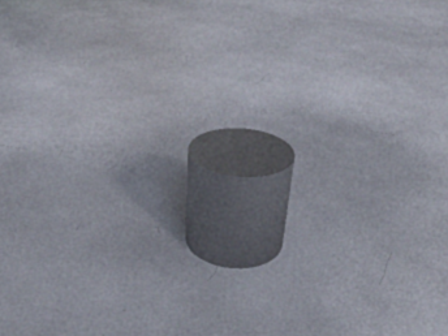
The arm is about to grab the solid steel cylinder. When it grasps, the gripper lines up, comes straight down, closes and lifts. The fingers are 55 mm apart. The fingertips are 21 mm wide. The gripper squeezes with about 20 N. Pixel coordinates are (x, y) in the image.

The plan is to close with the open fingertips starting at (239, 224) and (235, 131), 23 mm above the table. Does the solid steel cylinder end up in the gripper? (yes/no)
yes
